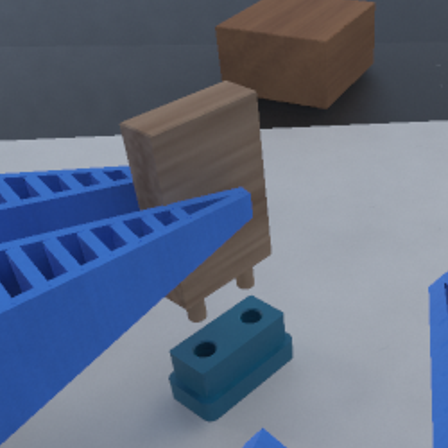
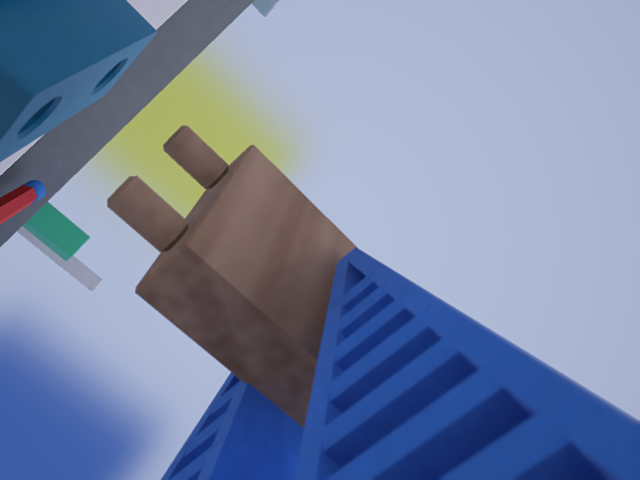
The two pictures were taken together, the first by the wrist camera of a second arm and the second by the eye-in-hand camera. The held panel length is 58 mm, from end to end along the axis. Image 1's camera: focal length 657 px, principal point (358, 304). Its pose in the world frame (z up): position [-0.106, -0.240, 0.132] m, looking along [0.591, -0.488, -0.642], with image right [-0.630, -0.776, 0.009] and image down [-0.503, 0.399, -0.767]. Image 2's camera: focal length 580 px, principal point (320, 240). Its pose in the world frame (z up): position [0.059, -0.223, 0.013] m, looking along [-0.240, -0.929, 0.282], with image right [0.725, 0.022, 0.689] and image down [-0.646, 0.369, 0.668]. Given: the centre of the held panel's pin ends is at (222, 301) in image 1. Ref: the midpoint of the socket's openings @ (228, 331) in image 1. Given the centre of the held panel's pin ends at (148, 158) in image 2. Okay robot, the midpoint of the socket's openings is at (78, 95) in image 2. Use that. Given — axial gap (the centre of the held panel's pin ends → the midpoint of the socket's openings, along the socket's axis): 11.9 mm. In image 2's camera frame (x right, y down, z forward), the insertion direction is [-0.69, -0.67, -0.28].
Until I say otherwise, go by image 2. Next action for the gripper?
It's lined up and straight, so guide it straight in.
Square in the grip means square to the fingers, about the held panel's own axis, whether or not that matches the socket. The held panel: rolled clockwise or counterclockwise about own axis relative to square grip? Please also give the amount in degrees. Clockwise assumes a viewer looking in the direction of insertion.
Counterclockwise, 11 degrees
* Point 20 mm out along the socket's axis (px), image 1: (219, 278)
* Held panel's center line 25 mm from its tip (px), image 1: (210, 227)
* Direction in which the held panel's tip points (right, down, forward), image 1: [-0.01, 0.77, 0.64]
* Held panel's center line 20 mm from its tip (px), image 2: (253, 255)
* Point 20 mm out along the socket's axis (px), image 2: (192, 200)
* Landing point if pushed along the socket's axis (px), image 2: (78, 94)
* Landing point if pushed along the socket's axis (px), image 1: (227, 331)
